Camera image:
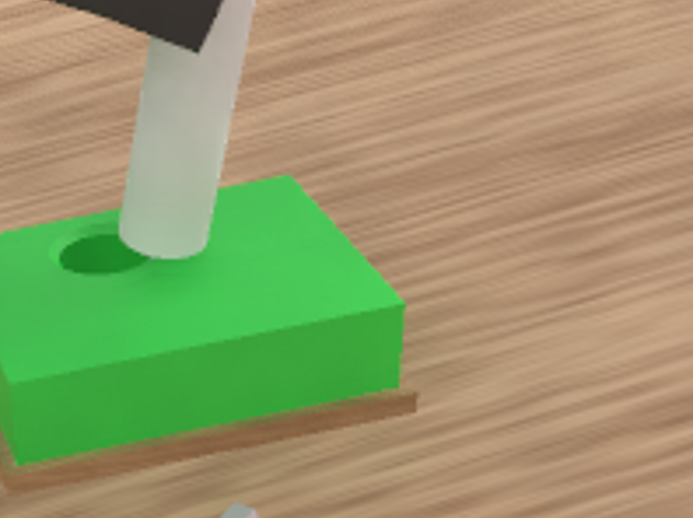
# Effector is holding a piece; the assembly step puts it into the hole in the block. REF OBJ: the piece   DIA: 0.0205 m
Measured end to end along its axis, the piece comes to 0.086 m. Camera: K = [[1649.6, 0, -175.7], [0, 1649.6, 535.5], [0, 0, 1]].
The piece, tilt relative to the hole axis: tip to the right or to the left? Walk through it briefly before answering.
Tip at x=162, y=235
30 mm back along its center line: x=183, y=117
If it were straight, that would be at x=159, y=115
The difference has a component of 24.0 px to the right
At about 4.6 px/mm, that's 24.0 / 4.6 = 5.2 mm
Its upper end leans asin(5.2 / 30) = 10° that way, so its tip points to the left
Answer: left

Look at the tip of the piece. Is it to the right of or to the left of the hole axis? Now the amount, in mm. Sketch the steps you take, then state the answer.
Tip at x=162, y=235, hole at x=103, y=248
Gap along the axis ≈ 4.7 mm
Pushed straight in, it lands at x=162, y=253
Its miss has a component of 59.6 px to the right
Scale that way ≈ 4.29 px/mm
Offset = 59.6 / 4.29 = 13.9 mm
Answer: right, 13.9 mm

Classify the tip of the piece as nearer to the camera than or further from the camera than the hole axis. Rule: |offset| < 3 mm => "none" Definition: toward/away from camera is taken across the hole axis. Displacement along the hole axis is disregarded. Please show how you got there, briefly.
Tip at x=162, y=235, hole at x=103, y=248
Gap along the axis ≈ 4.7 mm
Pushed straight in, it lands at x=162, y=253
Its miss has a component of 8.9 px nearer to the camera
Scale that way ≈ 2.04 px/mm
Offset = 8.9 / 2.04 = 4.4 mm
Answer: nearer

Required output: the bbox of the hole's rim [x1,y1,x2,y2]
[58, 226, 148, 270]

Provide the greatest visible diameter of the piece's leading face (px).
89 px

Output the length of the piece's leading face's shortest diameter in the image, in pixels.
45 px

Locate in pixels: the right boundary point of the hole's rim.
x=148, y=245

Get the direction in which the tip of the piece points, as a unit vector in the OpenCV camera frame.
[-0.02, 0.75, 0.66]

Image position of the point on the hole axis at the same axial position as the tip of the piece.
x=102, y=230
